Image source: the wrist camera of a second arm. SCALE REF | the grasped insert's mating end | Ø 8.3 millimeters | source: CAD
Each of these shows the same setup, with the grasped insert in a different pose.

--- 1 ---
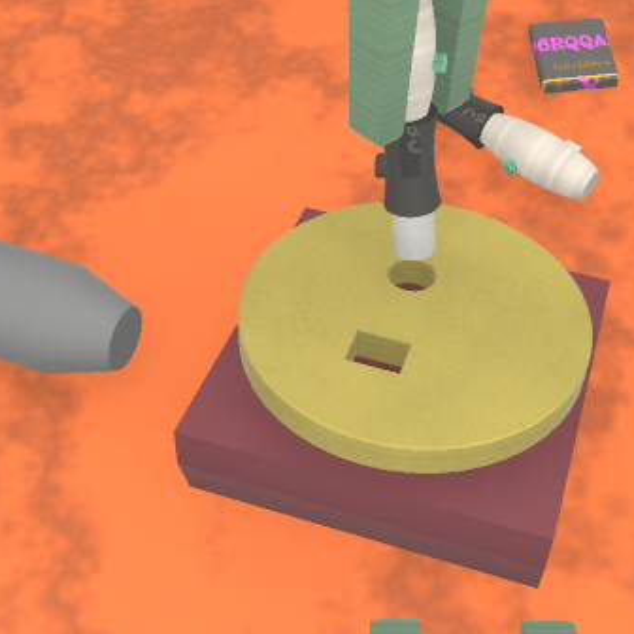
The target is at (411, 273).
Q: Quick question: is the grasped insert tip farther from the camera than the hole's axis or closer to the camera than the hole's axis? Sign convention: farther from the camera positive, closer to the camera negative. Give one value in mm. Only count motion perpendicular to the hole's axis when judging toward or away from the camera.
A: 2.6
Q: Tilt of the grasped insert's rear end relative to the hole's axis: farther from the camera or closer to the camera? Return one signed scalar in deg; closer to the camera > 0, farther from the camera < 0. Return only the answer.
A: -5.4
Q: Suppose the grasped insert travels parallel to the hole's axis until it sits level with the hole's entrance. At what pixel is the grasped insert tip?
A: (413, 265)
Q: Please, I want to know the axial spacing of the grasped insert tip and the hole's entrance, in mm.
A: 4.3 mm

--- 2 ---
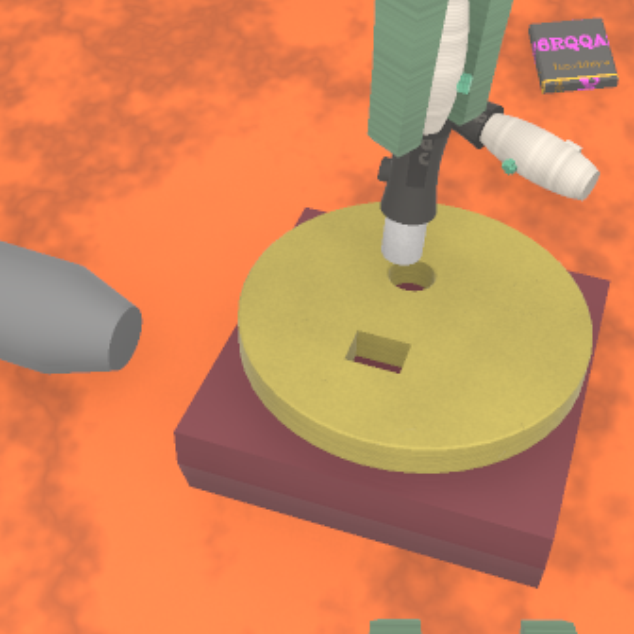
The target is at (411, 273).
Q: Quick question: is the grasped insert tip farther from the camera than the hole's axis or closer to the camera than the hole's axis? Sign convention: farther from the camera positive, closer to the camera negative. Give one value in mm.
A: 4.6
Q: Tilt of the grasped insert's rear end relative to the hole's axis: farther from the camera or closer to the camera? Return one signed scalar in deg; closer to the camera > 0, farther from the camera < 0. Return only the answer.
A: -3.2
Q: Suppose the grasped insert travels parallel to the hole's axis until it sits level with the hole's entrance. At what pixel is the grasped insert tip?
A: (400, 257)
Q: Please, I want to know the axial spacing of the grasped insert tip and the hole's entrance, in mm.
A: 1.2 mm

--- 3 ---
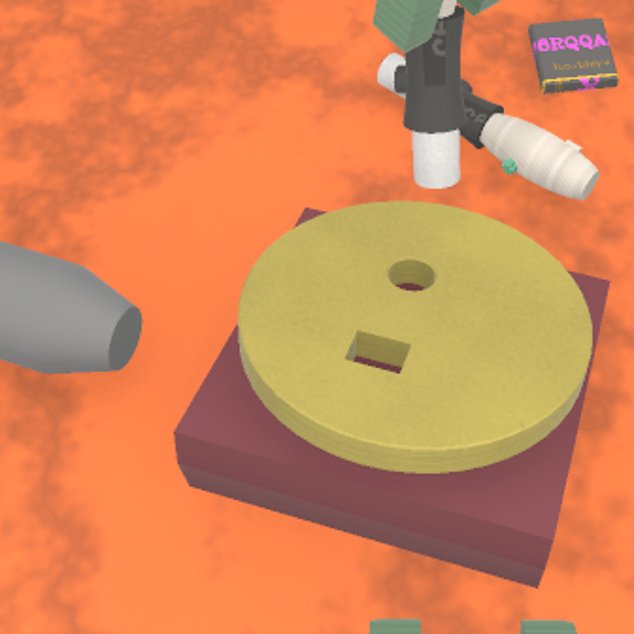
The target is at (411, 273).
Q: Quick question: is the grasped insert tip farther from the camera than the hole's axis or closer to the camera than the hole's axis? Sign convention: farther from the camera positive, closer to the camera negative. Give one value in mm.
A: -3.4
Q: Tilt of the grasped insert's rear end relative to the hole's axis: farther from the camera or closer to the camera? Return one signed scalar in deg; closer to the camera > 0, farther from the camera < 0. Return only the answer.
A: -12.0
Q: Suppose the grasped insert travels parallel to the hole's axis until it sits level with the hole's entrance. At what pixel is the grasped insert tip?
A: (424, 286)
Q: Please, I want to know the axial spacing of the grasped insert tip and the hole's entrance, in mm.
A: 26.2 mm

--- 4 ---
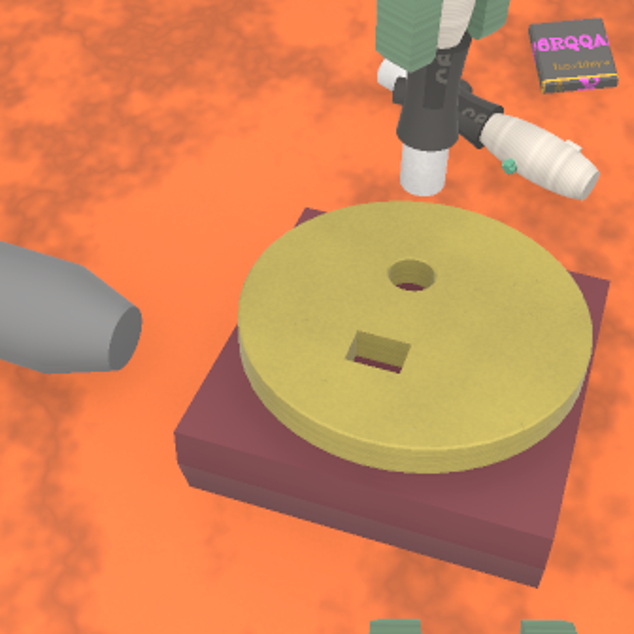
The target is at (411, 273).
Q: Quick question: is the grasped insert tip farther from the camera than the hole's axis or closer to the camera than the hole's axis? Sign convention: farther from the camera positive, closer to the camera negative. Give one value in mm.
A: 0.0
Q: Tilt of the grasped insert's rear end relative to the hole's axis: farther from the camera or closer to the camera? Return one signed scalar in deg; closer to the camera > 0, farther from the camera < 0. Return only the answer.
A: 0.0
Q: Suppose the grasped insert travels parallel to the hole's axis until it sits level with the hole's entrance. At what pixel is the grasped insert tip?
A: (411, 273)
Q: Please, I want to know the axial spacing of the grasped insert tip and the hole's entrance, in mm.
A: 22.5 mm

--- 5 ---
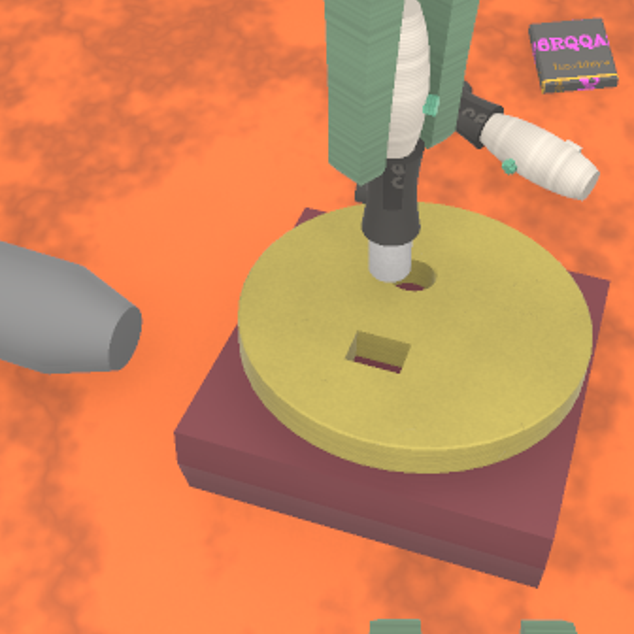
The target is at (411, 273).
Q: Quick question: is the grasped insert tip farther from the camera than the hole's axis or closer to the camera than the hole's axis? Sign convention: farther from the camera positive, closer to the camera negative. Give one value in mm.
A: -2.1
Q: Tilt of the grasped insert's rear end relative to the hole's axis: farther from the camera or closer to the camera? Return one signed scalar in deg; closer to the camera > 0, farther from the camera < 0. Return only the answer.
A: 3.1
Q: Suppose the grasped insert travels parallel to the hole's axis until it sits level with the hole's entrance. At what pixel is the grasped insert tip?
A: (388, 278)
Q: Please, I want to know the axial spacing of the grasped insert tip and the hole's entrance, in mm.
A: 2.8 mm

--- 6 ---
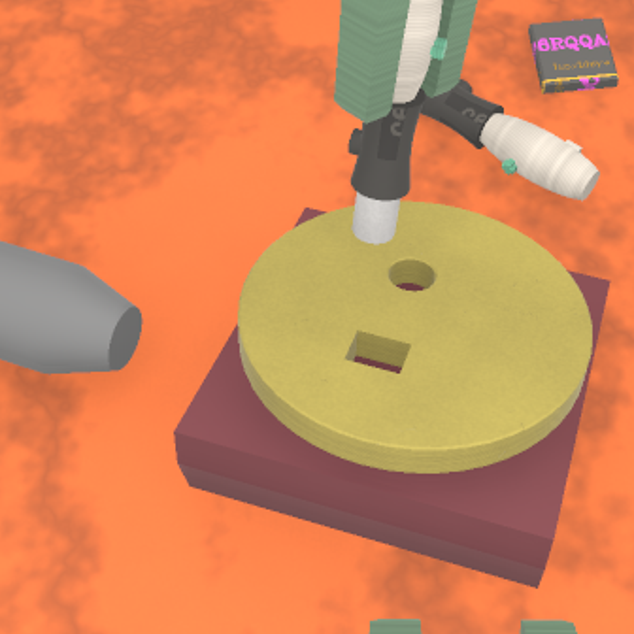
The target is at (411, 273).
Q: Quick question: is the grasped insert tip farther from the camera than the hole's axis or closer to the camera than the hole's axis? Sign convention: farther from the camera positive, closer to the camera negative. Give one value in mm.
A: -0.6
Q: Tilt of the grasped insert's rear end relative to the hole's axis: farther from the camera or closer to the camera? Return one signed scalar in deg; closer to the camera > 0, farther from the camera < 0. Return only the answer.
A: -4.0
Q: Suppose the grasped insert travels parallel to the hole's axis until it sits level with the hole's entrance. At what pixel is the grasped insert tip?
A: (370, 272)
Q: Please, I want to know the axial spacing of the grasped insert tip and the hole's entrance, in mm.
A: 10.4 mm
